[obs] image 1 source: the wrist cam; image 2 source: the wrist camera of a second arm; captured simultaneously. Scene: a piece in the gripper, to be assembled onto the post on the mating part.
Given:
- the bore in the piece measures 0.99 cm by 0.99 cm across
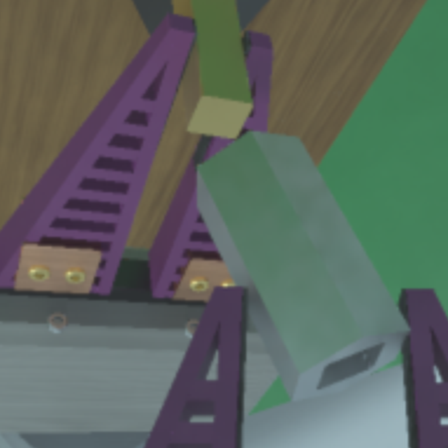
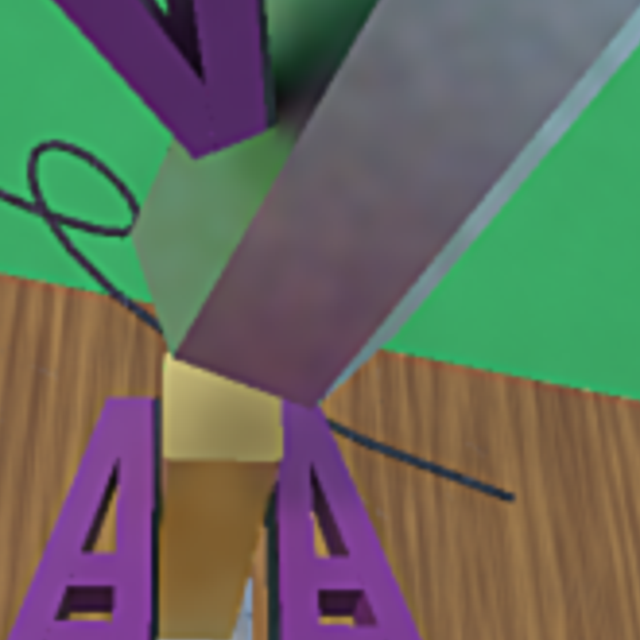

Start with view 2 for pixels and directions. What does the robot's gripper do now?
Swing the piece's back end 15° left and 8° closer to the camera, pivoting on its leading end. Roll it 17° clockwise, as seen from its back end. Shift the piece 2 mm left and 3 mm closer to the camera. Then guide it straight on.
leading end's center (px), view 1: [246, 170]
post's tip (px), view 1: [219, 117]
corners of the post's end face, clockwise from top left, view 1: [201, 95], [254, 104], [235, 138], [185, 131]
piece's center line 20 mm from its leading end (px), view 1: [297, 266]
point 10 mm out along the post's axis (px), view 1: [225, 163]
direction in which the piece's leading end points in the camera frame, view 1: [-0.42, -0.82, 0.40]
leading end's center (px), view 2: [263, 286]
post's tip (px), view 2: [222, 405]
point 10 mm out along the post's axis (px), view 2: [231, 347]
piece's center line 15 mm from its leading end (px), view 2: [349, 152]
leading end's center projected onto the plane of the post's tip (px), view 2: [248, 371]
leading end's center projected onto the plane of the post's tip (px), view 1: [236, 108]
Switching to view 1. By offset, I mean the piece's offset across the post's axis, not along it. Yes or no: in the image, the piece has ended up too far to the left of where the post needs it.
No
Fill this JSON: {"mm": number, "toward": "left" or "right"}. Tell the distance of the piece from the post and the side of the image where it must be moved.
{"mm": 3, "toward": "left"}
